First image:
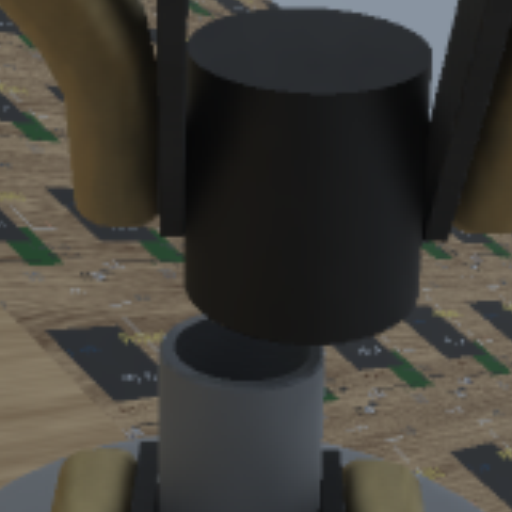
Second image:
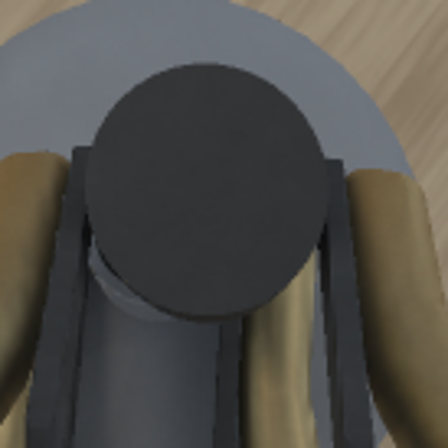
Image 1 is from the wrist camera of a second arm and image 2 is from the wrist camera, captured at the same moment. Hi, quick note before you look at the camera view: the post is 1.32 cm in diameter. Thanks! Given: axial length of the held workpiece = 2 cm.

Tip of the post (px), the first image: (242, 346)
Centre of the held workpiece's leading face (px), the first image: (300, 286)
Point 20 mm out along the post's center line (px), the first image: (248, 109)
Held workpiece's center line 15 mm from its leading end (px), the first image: (306, 111)
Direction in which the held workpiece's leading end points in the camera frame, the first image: [-0.01, 0.96, 0.29]
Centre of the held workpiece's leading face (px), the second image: (205, 209)
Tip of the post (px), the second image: (154, 227)
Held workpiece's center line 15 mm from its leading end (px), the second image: (206, 192)
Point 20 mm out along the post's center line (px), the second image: (148, 195)
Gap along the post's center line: 5 mm
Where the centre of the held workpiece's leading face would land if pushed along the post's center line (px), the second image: (205, 216)
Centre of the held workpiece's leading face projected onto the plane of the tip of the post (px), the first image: (298, 341)
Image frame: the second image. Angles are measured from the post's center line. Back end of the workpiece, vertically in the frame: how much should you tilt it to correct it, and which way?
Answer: 3°, up
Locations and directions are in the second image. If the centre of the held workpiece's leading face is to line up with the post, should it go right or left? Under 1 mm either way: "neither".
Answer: Left
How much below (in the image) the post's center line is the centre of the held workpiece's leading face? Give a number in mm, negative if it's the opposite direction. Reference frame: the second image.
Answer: -1
